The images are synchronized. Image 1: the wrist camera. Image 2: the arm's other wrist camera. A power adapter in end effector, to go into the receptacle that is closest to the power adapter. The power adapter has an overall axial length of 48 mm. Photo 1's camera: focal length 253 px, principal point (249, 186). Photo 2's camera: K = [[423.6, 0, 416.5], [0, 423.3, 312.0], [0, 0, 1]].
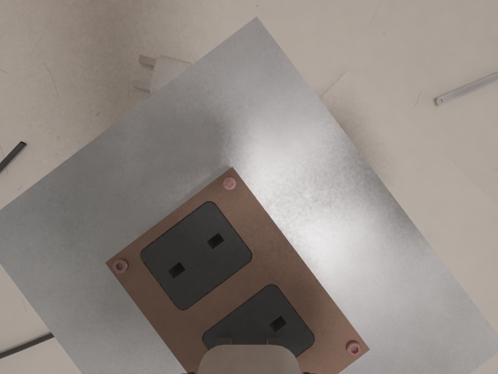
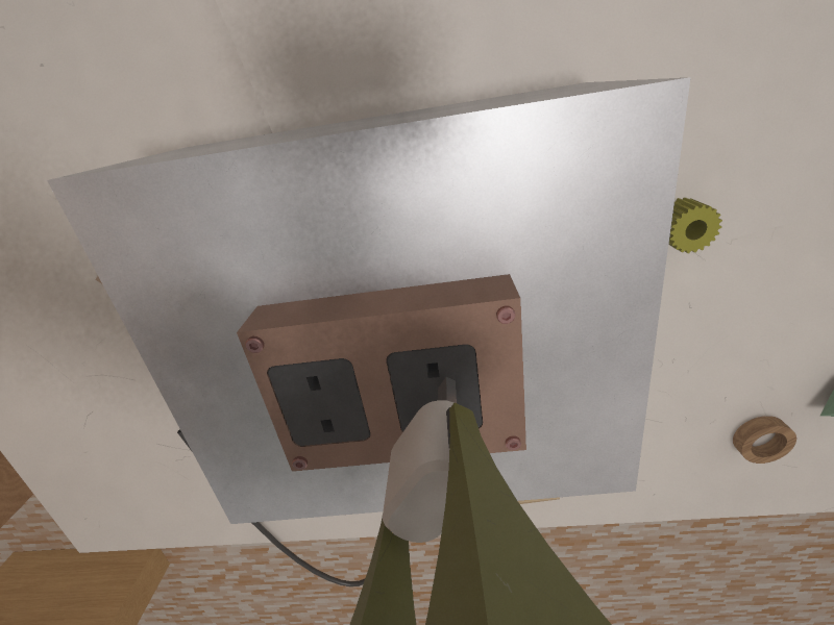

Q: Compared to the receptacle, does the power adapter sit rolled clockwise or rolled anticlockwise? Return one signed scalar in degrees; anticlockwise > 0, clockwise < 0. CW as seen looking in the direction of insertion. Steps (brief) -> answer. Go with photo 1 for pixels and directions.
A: Across its tip, its midline runs from (217, 341) to (281, 341)
Matched to the receptacle, that would run from (223, 361) to (274, 322)
So it's rolled about 37° clockwise
So: -37

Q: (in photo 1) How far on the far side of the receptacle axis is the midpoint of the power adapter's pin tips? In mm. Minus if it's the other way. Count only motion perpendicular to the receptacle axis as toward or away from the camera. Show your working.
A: Photo 1: tip at (249, 341), receptacle at (258, 338)
Photo 2: tip at (432, 403), receptacle at (436, 393)
Let g be the gap along the axis, d the offset away from photo 1's camera, and s the offset to the right in photo 1
s ≈ -4.1 mm
In photo 1 it looks 1.0 mm out along the axis: 0.51 g + 0.86 d + 0.03 s = 1.0
In photo 2 it looks -1.7 mm across the axis (right is positive): 0.87 d + 0.5 s = -1.7
Solving: g = 1.5 mm, d = 0.4 mm
So: +0.4
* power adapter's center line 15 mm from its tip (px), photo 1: (249, 364)
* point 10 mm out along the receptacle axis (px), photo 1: (259, 353)
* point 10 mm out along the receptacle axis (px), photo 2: (437, 410)
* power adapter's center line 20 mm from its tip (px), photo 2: (431, 439)
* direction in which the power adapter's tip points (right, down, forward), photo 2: [0.05, -0.45, 0.89]
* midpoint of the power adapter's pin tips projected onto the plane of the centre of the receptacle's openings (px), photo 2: (432, 400)
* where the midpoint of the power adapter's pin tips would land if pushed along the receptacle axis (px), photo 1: (249, 339)
